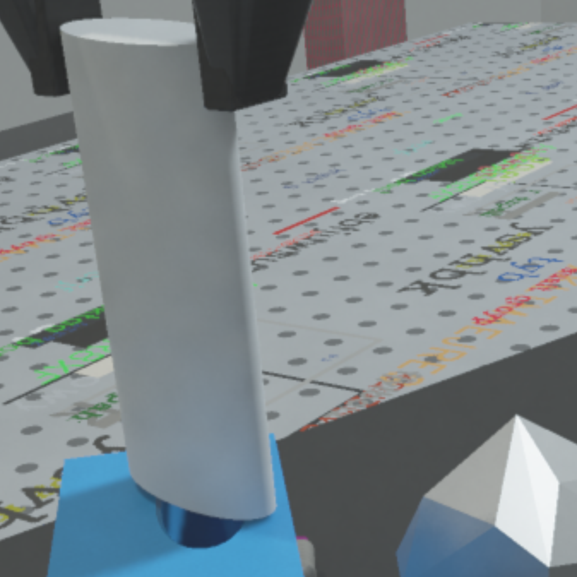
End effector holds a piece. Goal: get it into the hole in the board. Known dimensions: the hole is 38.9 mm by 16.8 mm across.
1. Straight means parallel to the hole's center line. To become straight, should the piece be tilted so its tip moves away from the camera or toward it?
It should be tilted so its tip moves toward the camera.
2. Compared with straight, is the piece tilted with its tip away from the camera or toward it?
It's tilted with its tip away from the camera.
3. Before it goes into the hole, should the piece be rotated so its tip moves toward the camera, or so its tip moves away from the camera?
It should be rotated so its tip moves toward the camera.
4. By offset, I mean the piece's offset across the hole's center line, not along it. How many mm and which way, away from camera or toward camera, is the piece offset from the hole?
2.0 mm away from the camera.
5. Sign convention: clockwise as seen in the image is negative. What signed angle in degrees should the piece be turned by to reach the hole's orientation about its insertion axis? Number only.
-42
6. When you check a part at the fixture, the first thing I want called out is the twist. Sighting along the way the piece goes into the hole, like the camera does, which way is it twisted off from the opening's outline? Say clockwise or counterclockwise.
counterclockwise
